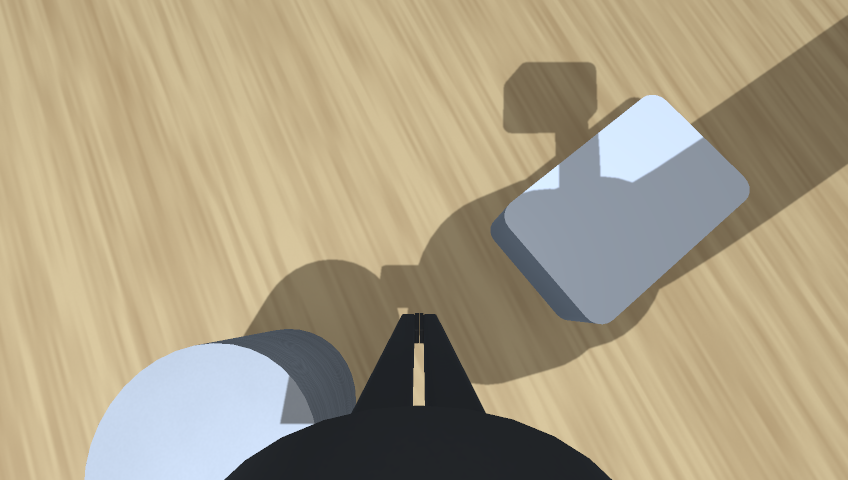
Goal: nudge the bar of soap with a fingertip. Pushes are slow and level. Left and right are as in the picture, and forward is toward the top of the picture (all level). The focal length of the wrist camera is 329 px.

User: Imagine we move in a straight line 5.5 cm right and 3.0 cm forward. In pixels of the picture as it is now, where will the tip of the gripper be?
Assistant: (541, 249)

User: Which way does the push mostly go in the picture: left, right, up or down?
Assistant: right

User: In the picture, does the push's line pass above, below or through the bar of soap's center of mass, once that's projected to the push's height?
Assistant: Through it

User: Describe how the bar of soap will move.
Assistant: It slides along with almost no turn.

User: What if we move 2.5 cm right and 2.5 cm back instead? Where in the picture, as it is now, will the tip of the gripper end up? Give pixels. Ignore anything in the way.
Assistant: (480, 379)

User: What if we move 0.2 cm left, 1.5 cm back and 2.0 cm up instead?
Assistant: (413, 364)

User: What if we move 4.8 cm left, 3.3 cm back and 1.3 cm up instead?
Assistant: (287, 412)

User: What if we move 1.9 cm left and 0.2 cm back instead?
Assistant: (374, 323)

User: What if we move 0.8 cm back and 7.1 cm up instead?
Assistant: (418, 373)
